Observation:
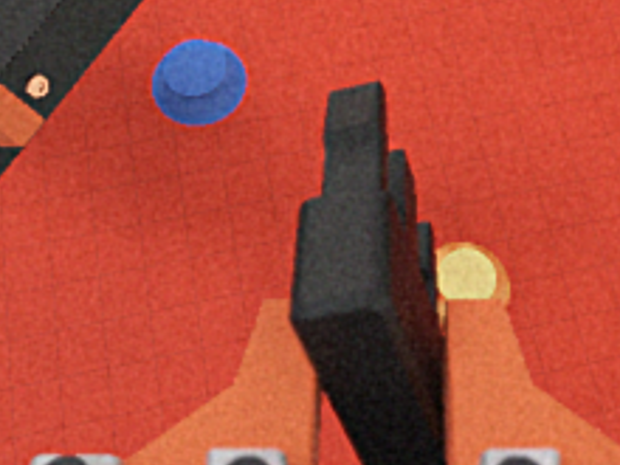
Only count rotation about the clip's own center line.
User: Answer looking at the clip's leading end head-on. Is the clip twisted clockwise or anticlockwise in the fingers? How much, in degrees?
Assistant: Clockwise, 15.5 degrees
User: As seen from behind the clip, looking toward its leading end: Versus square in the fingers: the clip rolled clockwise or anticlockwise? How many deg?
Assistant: Anticlockwise, 15.5 degrees
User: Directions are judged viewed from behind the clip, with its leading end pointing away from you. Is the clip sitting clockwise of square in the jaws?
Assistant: No
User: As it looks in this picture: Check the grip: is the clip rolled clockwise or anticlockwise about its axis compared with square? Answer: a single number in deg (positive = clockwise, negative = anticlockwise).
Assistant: -15.5
